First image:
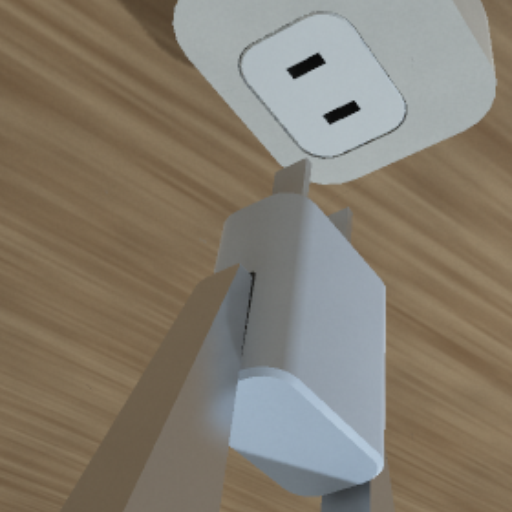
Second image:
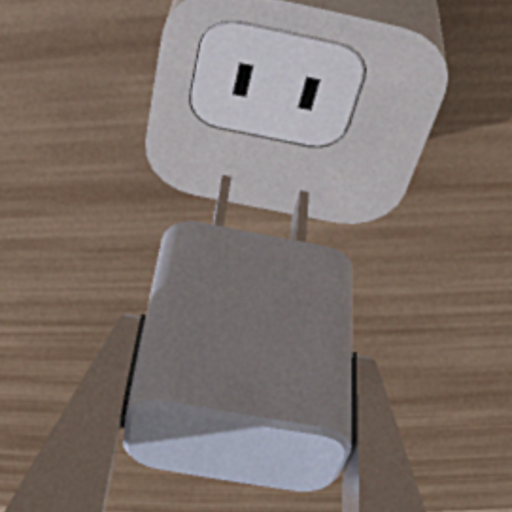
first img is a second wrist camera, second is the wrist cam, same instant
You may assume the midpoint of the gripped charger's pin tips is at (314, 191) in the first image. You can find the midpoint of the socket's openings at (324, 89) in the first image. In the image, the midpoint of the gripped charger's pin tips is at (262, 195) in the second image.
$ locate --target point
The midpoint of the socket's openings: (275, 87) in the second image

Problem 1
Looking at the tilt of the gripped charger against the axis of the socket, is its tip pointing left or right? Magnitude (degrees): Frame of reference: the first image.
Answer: 0°
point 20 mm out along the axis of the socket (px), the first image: (316, 153)
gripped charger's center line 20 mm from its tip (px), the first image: (305, 277)
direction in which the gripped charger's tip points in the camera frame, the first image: [-0.01, -0.67, 0.75]
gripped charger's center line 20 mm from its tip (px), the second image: (252, 286)
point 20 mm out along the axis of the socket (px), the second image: (267, 153)
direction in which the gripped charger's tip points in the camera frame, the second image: [0.00, -0.67, 0.74]
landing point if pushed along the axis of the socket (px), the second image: (275, 88)
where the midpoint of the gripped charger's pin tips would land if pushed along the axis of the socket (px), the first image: (326, 89)
